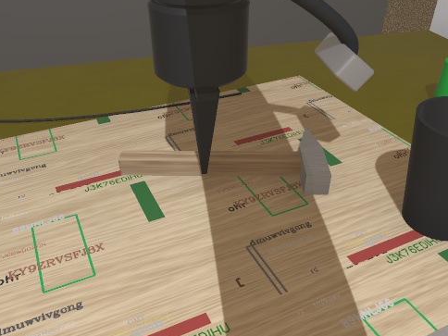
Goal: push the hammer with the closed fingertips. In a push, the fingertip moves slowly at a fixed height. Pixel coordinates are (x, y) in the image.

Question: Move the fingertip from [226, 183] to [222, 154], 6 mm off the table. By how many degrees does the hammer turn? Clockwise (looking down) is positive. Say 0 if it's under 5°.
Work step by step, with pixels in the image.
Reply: In the image, it goes mostly up.
The center of mass is at [299, 163]. Projected to the push's height, it's at [298, 167].
The push's line passes left of the center of mass.
Pushing up, left of the center of mass, turns it clockwise.
Answer: 24
